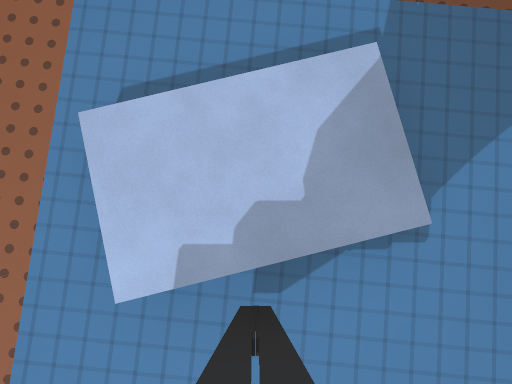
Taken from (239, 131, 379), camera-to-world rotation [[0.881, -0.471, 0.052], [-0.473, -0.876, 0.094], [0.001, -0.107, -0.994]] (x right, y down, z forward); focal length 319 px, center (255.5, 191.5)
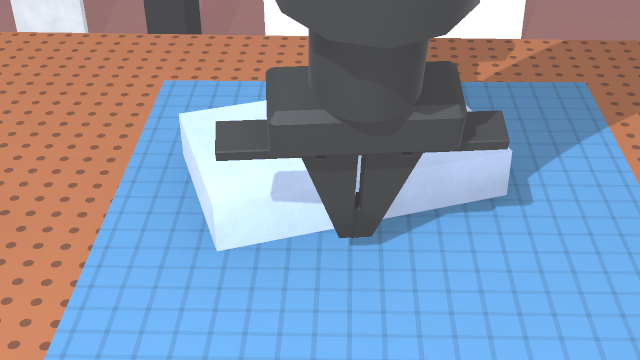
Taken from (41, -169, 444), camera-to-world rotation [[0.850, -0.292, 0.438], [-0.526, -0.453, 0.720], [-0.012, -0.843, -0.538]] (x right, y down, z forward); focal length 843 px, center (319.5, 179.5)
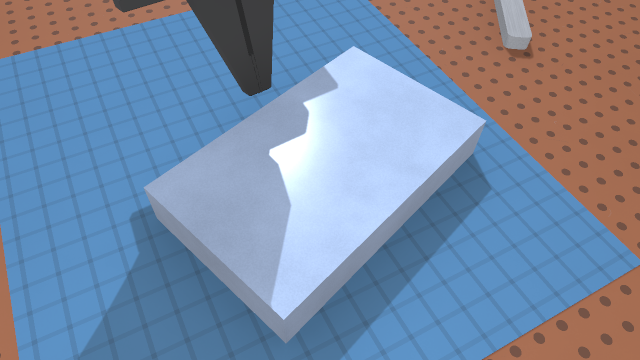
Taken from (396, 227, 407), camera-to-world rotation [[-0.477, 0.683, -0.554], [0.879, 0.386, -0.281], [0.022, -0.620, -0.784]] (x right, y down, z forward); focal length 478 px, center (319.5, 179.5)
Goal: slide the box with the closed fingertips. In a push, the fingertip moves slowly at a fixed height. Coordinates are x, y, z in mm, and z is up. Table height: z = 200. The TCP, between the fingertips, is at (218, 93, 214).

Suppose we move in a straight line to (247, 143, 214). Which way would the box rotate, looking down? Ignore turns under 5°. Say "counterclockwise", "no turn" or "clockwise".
no turn

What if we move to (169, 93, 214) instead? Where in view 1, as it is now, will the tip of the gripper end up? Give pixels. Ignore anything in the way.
(167, 362)

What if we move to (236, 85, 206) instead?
(292, 307)

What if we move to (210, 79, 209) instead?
(254, 343)

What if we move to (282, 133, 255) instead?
(350, 169)
